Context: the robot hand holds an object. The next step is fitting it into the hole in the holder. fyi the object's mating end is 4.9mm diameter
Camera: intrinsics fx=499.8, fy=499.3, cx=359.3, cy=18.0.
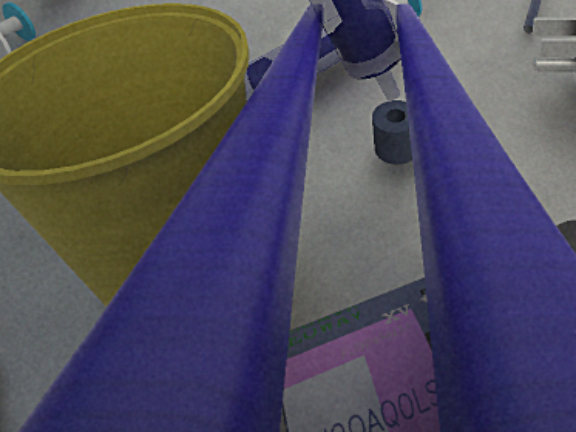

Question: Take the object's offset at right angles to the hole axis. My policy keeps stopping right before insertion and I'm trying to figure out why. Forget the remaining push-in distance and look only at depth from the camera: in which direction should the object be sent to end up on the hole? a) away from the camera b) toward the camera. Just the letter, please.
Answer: a
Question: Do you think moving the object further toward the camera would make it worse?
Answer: Yes
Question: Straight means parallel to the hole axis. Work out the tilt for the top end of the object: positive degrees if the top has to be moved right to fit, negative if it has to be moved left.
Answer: +19°
